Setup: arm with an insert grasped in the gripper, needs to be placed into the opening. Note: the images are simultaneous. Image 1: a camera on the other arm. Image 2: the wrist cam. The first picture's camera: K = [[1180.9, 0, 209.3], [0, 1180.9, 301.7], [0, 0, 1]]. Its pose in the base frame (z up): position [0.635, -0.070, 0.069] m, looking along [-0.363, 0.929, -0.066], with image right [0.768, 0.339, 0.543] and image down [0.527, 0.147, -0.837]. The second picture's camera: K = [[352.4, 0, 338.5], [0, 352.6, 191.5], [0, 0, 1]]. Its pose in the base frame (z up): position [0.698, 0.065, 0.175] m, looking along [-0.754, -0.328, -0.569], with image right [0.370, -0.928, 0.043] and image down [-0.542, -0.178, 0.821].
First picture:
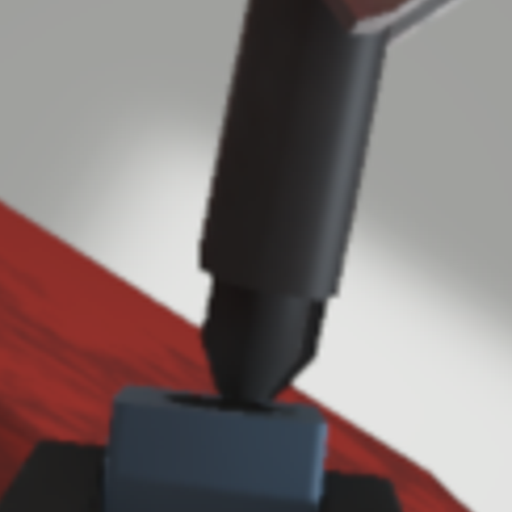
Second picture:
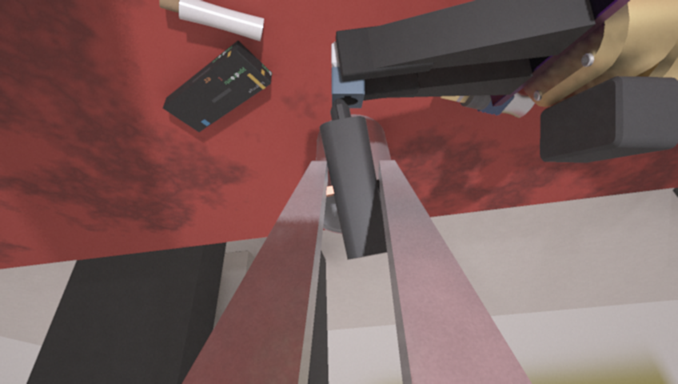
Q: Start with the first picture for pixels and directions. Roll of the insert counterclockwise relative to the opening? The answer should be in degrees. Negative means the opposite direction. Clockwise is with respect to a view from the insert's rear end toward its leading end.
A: 3
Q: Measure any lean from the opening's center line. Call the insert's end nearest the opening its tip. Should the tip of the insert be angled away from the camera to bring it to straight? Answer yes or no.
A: no
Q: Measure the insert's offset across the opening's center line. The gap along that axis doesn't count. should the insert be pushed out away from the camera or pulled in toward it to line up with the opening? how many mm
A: pulled in toward the camera, 4.0 mm
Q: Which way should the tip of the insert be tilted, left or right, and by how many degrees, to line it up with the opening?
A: Right, 5 degrees
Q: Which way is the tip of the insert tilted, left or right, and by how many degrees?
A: Left, 5 degrees
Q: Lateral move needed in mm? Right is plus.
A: -1.5 mm
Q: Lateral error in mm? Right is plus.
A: 1.5 mm
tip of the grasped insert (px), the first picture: [240, 393]
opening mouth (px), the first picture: [220, 403]
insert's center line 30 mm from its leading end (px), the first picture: [312, 29]
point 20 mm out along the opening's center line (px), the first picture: [248, 153]
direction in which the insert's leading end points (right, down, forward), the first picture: [-0.18, 0.96, 0.20]
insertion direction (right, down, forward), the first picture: [-0.11, 0.99, 0.03]
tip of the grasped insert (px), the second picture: [338, 101]
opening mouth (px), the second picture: [347, 101]
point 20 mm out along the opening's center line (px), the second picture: [347, 146]
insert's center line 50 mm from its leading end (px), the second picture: [360, 215]
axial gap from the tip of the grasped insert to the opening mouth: 0.6 mm
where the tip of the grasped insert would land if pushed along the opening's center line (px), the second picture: [338, 100]
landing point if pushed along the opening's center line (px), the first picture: [239, 400]
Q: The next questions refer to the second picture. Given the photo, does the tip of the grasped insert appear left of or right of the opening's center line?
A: left
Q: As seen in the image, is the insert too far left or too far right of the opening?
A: Too far left
